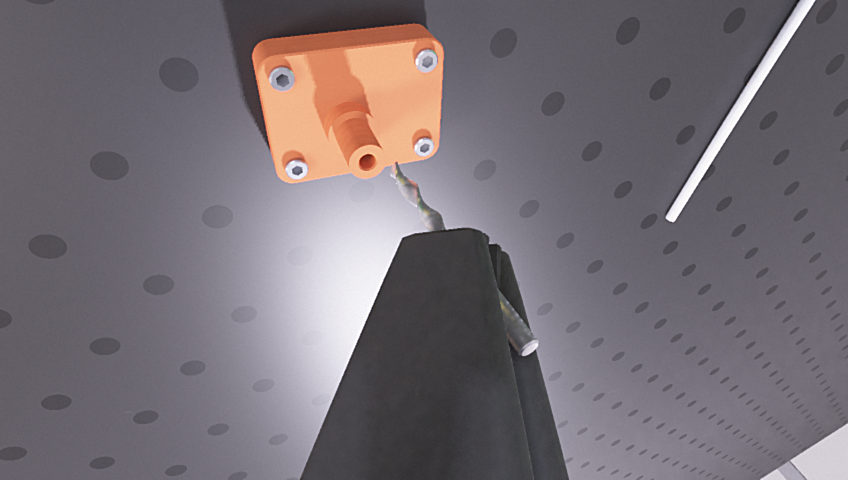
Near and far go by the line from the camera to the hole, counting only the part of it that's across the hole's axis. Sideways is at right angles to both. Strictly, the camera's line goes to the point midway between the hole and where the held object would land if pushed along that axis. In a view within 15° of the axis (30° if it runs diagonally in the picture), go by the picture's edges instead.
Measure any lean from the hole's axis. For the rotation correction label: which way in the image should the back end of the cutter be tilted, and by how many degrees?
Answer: Left, 5°
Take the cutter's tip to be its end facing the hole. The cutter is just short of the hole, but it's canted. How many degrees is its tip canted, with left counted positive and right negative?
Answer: +5°
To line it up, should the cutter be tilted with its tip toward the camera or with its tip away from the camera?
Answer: Tilt it 9° with its tip away from the camera.
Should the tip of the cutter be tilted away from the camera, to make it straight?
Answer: Yes
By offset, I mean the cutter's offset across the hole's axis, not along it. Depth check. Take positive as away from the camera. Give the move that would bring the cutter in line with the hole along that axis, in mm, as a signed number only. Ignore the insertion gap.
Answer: +3.6
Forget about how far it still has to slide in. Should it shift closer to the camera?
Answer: No
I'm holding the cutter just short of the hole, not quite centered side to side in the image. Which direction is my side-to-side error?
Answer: Rightward.
